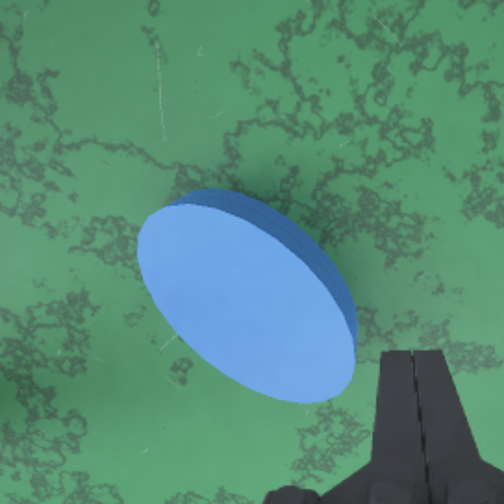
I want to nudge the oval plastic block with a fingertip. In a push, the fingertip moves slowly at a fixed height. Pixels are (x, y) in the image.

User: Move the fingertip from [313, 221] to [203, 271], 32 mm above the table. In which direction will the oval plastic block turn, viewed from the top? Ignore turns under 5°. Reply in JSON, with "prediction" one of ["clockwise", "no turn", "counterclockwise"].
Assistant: {"prediction": "counterclockwise"}
